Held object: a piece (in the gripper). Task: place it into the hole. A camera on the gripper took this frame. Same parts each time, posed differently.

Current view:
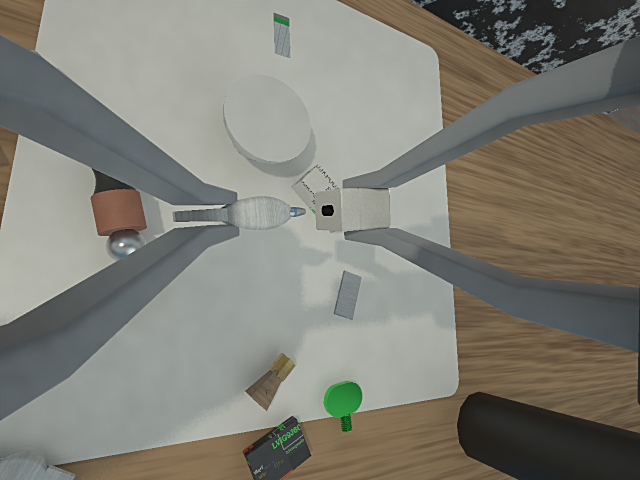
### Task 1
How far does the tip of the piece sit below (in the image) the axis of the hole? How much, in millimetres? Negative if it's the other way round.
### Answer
0.0
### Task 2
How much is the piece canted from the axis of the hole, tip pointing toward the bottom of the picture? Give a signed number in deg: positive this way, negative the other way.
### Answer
0
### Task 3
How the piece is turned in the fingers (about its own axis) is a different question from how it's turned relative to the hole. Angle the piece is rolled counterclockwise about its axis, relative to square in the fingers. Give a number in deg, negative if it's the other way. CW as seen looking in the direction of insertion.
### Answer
0
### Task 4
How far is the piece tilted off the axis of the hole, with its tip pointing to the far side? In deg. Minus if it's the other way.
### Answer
0
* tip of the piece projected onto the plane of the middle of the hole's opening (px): (327, 210)
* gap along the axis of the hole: 11.2 mm

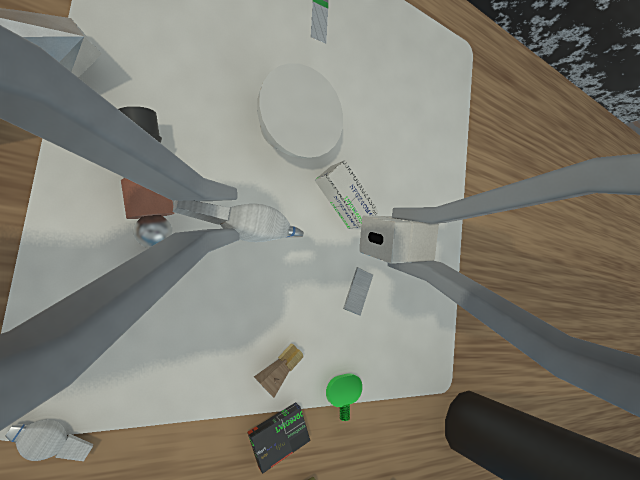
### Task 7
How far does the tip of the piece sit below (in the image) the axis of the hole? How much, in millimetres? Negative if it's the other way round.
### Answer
-2.0
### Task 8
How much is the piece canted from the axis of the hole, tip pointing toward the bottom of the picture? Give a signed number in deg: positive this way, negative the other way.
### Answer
13
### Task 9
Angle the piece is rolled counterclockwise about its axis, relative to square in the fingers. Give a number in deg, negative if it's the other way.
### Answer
8
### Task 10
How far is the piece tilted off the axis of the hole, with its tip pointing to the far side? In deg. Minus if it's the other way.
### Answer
2
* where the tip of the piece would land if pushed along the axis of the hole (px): (362, 233)
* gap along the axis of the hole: 29.7 mm

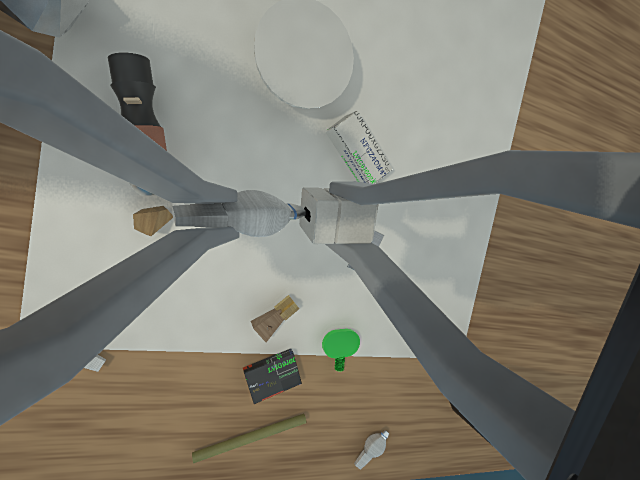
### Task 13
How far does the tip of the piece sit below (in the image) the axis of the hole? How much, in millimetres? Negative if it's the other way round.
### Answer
-1.3
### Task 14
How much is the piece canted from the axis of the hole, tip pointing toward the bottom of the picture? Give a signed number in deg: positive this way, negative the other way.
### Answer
-3
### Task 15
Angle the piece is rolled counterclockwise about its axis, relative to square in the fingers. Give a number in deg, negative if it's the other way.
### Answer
-25
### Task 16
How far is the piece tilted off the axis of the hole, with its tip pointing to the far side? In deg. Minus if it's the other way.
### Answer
10
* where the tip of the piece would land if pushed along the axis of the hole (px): (304, 210)
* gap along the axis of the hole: 0.7 mm

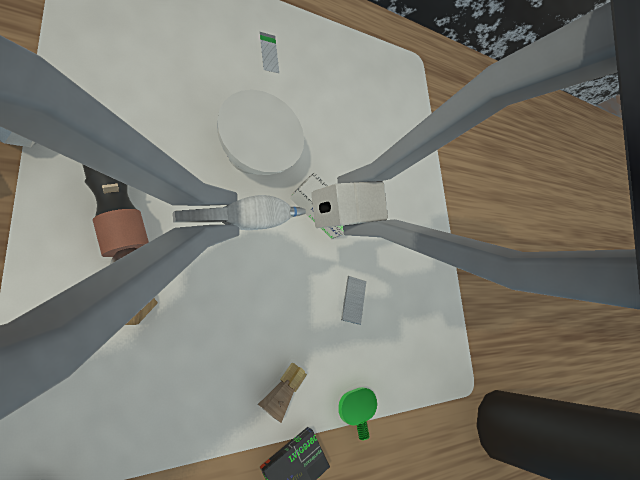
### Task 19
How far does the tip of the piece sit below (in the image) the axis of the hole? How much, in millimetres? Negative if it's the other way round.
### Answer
0.9
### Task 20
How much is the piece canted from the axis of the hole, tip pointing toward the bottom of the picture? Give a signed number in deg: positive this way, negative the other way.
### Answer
3
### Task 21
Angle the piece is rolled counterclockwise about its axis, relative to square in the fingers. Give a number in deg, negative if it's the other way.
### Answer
4
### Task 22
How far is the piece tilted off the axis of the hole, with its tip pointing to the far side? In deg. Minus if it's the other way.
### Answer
0
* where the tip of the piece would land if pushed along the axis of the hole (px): (327, 209)
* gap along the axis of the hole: 11.4 mm
